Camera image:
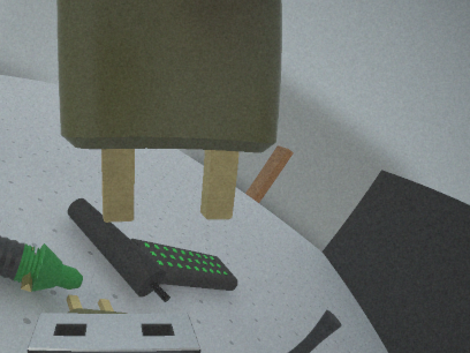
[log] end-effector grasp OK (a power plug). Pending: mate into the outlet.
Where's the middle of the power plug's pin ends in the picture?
[168, 217]
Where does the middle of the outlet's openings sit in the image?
[114, 329]
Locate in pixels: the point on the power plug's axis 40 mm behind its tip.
[173, 28]
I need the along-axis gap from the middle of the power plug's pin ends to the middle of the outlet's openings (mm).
28.9 mm
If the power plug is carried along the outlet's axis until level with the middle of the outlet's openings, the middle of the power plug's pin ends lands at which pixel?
[161, 330]
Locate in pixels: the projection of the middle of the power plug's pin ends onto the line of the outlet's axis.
[114, 216]
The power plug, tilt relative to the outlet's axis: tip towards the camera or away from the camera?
away
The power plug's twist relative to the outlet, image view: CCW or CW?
CCW
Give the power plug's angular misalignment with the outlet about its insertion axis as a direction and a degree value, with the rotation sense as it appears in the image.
anticlockwise 5 deg
